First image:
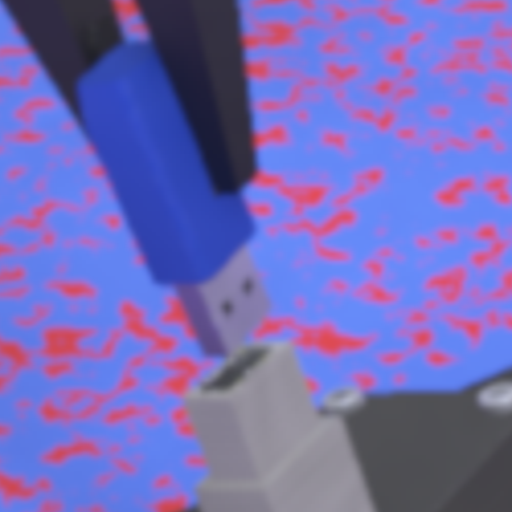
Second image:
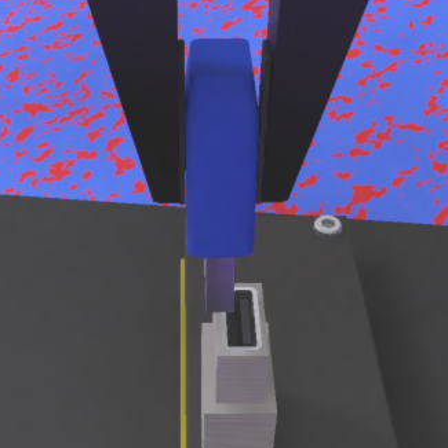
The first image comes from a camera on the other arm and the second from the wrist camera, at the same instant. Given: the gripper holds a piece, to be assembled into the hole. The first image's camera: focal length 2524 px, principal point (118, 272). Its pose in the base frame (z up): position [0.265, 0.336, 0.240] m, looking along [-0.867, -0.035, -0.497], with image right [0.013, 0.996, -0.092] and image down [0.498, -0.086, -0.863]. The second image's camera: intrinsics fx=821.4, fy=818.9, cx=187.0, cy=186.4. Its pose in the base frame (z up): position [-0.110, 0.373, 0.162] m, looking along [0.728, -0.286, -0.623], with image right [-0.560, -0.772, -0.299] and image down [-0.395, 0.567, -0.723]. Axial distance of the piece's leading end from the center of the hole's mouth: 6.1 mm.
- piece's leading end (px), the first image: (239, 333)
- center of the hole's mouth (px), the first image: (237, 369)
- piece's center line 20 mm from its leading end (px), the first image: (184, 206)
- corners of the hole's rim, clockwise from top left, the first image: (198, 391), (247, 348), (275, 347), (226, 391)
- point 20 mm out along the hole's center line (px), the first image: (189, 238)
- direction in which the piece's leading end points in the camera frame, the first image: [0.38, 0.84, 0.39]
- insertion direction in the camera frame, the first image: [0.33, 0.89, 0.32]
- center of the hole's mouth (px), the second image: (240, 317)
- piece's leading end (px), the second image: (218, 287)
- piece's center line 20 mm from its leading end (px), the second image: (219, 188)
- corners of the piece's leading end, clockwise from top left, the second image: (203, 264), (230, 263), (234, 313), (205, 313)
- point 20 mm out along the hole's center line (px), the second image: (245, 231)
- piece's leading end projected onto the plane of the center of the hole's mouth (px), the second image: (217, 312)
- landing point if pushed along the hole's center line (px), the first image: (254, 373)
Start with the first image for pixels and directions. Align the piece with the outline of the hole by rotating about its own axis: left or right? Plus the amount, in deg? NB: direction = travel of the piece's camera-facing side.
0 degrees
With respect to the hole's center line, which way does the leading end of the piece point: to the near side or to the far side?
far side
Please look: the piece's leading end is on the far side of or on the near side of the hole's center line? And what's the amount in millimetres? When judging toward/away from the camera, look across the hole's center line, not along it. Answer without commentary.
near side, 3.4 mm
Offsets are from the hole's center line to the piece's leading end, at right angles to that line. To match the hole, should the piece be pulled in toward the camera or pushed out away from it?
Pushed out
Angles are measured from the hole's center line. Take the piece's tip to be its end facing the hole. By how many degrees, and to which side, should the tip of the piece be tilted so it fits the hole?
3° to the left
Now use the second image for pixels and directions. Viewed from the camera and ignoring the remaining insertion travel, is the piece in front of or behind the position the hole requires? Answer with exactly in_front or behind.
behind
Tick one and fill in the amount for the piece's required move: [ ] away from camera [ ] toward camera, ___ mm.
Toward camera, 1.0 mm
